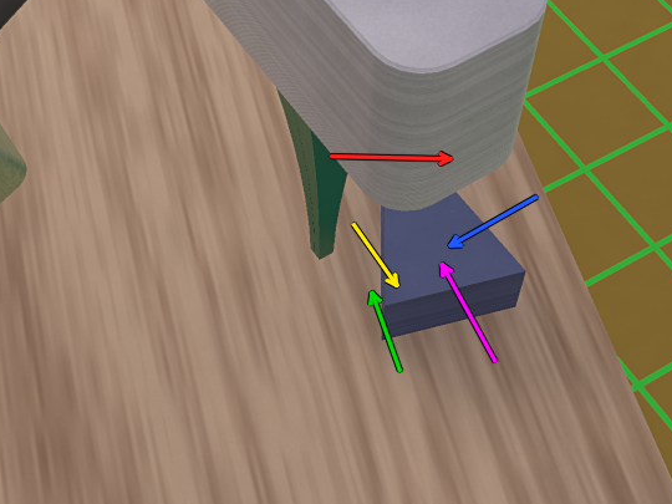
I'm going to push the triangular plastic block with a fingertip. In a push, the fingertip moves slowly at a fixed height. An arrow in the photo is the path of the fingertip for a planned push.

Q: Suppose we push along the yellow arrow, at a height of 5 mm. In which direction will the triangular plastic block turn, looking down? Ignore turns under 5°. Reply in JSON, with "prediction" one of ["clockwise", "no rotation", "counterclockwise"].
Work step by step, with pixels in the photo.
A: The push goes from (353, 224) to (396, 285).
In the photo, it goes mostly down.
The center of mass is at (427, 243). Projected to the push's height, it's at (425, 255).
The push's line passes left of the center of mass.
Pushing down, left of the center of mass, turns it counterclockwise.
Answer: {"prediction": "counterclockwise"}
